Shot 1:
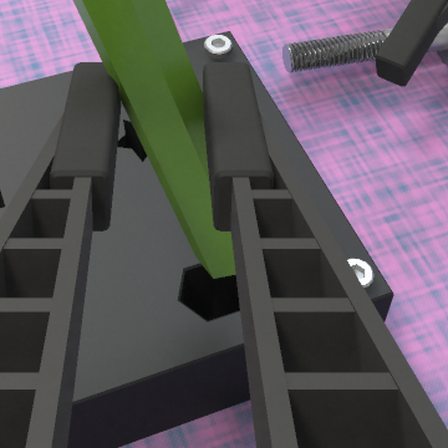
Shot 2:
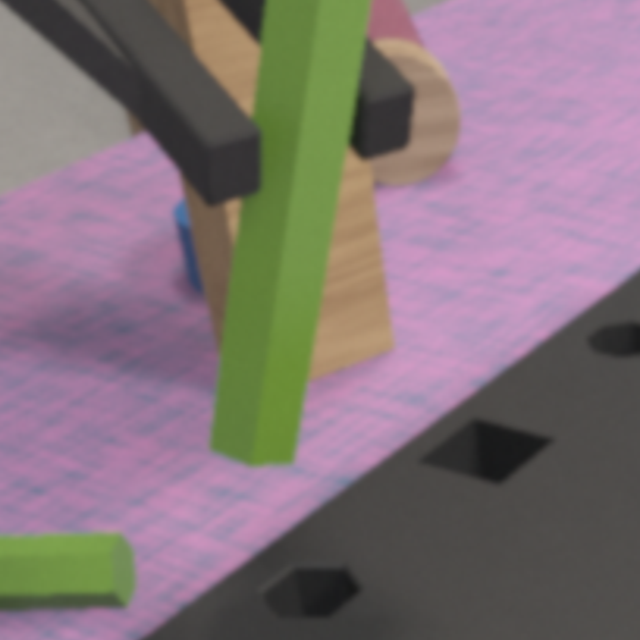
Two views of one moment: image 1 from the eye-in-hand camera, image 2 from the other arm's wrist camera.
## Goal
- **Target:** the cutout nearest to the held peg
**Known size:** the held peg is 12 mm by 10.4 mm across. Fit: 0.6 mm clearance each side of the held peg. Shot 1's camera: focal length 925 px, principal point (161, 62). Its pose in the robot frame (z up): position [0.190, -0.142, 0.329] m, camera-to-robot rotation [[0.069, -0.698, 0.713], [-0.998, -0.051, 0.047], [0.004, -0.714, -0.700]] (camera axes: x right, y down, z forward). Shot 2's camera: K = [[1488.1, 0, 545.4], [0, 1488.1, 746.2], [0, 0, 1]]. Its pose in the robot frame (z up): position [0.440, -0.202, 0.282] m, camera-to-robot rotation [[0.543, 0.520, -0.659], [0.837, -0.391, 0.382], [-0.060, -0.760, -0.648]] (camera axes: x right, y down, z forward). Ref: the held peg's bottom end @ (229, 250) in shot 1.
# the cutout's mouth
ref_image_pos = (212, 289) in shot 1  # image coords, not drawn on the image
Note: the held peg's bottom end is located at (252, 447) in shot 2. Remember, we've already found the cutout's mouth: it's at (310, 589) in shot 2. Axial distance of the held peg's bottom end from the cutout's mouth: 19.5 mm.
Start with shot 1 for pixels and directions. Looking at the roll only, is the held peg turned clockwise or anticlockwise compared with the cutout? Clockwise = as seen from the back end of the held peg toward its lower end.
Clockwise
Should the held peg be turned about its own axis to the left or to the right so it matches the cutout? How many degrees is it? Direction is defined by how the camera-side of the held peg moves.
Right, 20.3°
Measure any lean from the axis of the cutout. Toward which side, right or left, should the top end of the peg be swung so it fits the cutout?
right
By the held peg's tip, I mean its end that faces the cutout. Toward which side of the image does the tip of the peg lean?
Right
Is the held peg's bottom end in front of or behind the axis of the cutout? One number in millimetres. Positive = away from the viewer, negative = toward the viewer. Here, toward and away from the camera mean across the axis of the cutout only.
-4.3
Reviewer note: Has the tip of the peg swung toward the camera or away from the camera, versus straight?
The tip has swung 2.3° toward the camera.
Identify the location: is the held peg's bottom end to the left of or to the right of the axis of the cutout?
Right
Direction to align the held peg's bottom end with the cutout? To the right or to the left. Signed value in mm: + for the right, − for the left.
-2.4
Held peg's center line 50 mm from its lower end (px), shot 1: (133, 32)
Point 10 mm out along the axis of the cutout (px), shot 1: (214, 259)
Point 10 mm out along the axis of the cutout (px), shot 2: (297, 523)
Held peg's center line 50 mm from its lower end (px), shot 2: (317, 6)
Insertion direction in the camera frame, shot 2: [0.06, 0.76, 0.65]
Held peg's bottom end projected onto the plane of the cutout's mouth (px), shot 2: (280, 580)
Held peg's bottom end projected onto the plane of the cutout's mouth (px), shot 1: (223, 310)
